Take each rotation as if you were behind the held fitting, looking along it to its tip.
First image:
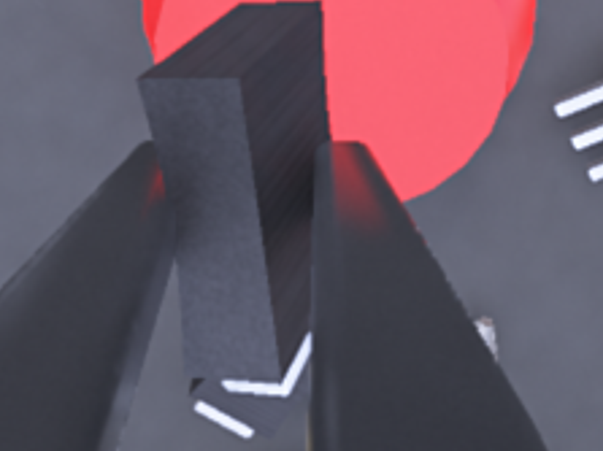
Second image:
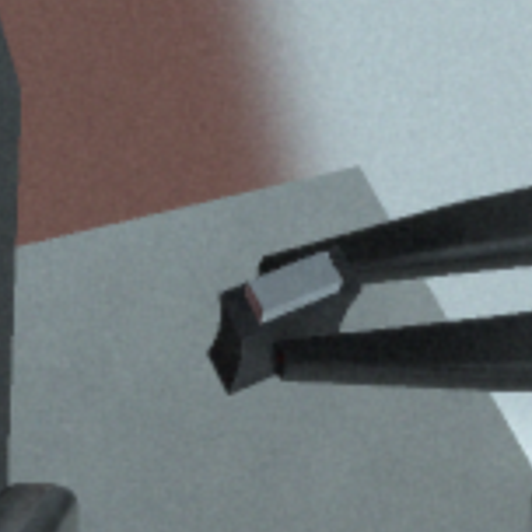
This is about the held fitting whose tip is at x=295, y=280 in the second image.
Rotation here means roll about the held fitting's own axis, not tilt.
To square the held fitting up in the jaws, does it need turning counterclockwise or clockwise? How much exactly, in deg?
counterclockwise, 17°
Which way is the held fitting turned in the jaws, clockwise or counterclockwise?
clockwise
